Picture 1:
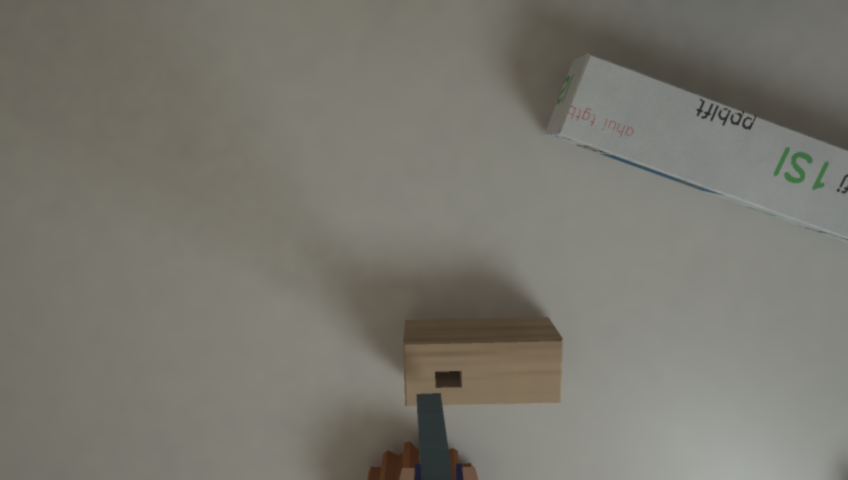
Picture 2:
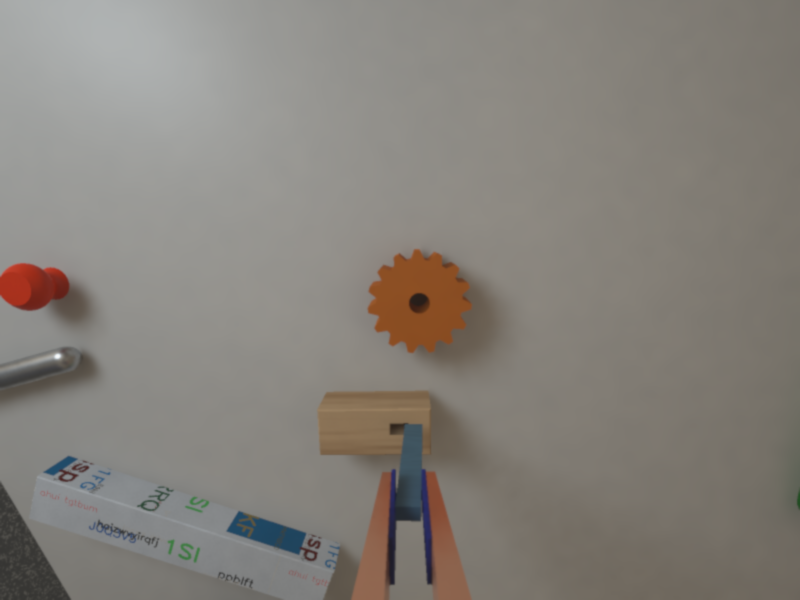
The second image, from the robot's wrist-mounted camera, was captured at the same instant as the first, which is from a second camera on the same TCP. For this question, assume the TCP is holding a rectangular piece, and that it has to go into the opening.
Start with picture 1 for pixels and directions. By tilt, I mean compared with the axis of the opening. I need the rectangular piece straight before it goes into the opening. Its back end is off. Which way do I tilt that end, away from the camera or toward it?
Toward the camera.
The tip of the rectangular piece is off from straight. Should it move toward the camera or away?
away
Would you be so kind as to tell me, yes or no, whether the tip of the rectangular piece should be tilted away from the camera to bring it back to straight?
Yes
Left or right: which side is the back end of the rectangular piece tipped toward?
Right
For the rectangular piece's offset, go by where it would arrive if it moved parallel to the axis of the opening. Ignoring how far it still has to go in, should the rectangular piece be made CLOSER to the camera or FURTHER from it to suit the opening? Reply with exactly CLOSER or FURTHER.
CLOSER
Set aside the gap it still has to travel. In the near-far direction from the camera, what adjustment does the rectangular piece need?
Move it nearer the camera.
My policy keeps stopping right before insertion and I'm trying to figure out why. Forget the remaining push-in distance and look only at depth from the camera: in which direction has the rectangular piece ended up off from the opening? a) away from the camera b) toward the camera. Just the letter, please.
a
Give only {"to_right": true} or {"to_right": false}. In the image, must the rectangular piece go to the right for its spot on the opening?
{"to_right": true}
